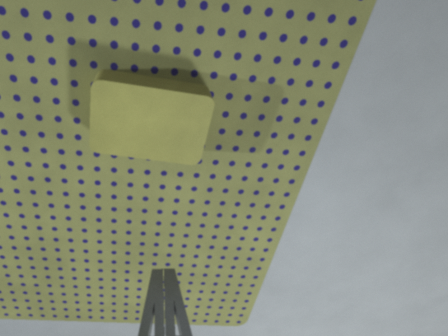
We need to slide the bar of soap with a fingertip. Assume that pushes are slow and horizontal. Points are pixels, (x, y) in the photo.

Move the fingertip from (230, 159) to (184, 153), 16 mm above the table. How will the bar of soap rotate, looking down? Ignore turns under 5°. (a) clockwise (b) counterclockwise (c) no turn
a
